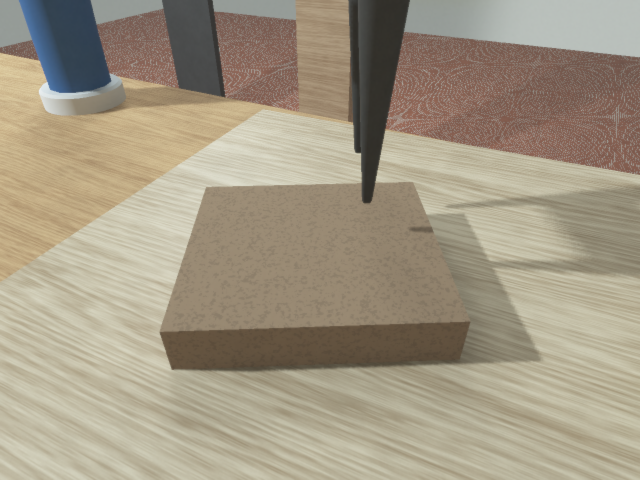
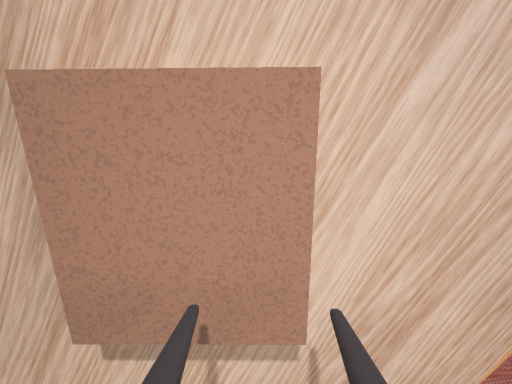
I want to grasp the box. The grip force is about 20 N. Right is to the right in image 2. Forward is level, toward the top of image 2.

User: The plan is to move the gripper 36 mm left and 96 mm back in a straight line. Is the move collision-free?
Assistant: Yes.
